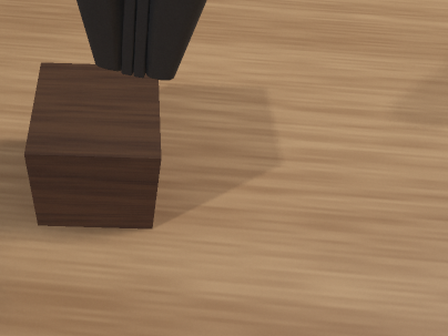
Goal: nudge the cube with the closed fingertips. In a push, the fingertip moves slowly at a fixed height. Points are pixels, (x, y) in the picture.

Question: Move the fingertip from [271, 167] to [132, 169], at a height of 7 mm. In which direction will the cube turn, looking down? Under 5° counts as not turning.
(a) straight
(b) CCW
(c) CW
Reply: a
